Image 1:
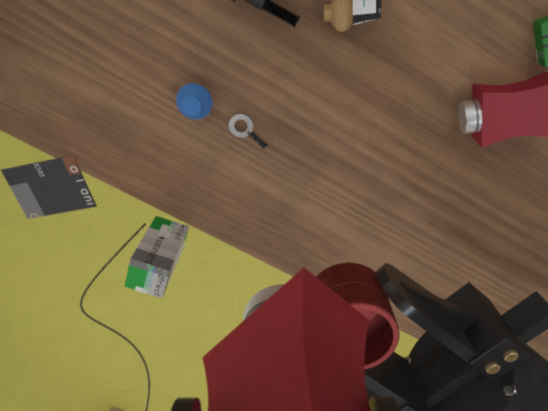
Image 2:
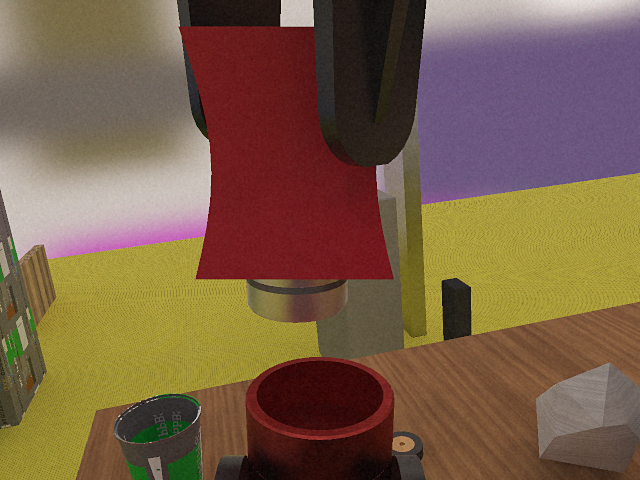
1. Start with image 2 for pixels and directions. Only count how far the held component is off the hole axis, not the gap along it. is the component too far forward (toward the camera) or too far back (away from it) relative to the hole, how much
too far back, 28 mm

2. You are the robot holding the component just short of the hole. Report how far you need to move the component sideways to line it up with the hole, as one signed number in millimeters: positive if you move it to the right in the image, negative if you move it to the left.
+5 mm

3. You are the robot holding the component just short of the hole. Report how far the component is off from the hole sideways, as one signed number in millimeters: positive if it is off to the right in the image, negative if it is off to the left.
-5 mm
